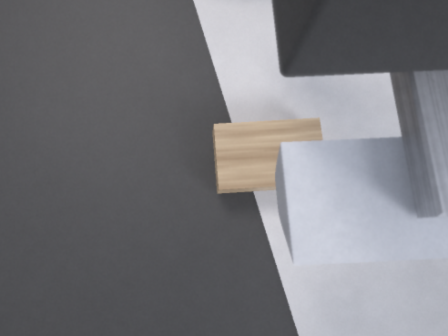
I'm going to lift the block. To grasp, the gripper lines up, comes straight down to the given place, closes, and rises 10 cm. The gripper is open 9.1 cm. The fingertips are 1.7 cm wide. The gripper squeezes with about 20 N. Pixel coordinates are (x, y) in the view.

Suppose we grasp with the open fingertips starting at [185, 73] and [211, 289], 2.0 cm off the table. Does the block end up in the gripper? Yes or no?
No
